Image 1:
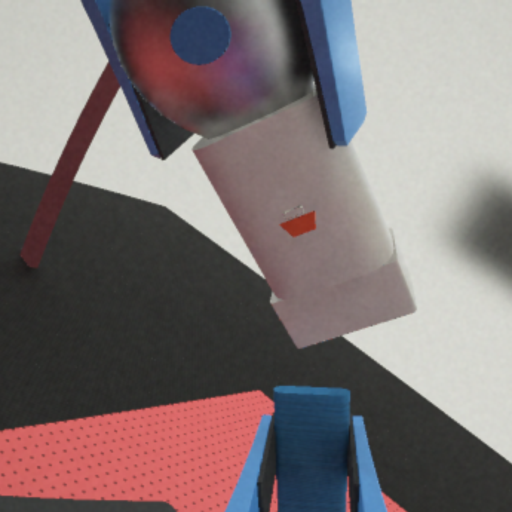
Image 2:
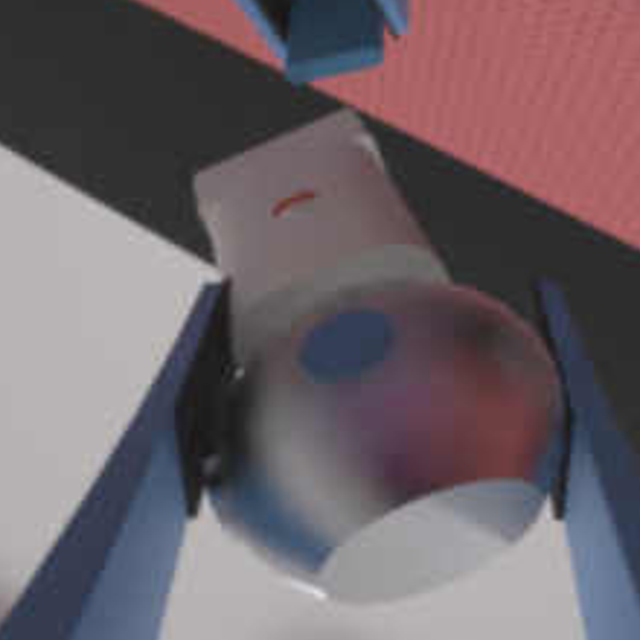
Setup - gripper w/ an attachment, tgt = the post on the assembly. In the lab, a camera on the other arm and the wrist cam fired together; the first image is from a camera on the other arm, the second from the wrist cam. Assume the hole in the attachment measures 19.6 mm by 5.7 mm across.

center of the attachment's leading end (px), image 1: (355, 311)
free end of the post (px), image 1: (311, 390)
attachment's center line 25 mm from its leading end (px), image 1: (314, 226)
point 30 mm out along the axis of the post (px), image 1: (312, 267)
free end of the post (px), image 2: (333, 66)
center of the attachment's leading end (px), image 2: (289, 180)
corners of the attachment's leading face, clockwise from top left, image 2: (191, 175), (352, 105), (384, 185), (230, 252)
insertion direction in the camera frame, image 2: [0.00, -0.78, 0.62]
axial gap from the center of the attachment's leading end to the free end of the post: 18.6 mm
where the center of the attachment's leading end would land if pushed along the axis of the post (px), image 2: (297, 102)
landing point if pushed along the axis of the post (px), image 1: (353, 382)
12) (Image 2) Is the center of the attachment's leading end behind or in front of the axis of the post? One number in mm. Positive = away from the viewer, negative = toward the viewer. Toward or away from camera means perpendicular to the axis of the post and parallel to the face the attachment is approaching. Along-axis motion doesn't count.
10.4
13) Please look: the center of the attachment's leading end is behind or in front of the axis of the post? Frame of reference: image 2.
behind
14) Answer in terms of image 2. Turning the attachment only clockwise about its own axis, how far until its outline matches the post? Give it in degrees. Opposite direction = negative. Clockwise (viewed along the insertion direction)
-1
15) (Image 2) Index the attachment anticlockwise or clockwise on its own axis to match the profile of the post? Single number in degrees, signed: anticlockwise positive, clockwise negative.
1
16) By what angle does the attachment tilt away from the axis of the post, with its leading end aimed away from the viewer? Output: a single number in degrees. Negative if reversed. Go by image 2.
31
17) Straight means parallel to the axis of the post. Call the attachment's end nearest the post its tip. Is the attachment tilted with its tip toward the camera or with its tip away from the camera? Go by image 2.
It's tilted 31° with its tip away from the camera.
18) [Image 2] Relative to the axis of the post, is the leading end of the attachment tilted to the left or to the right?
left
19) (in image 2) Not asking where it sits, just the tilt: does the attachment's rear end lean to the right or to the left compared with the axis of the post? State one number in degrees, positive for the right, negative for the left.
10
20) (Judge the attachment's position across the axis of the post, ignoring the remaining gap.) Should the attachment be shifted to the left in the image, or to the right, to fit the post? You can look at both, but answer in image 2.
It should be shifted to the right.
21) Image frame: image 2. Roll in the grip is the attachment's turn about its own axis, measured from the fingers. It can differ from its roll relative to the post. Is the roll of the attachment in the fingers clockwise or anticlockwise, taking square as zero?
anticlockwise
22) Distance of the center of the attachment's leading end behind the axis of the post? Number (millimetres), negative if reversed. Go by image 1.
6.2
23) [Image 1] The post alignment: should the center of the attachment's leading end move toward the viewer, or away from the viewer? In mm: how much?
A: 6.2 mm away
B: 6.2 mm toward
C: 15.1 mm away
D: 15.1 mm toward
B
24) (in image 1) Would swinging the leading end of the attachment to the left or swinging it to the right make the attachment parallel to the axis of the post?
left
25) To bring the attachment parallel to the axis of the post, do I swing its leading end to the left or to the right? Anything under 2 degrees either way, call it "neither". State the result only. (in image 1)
left
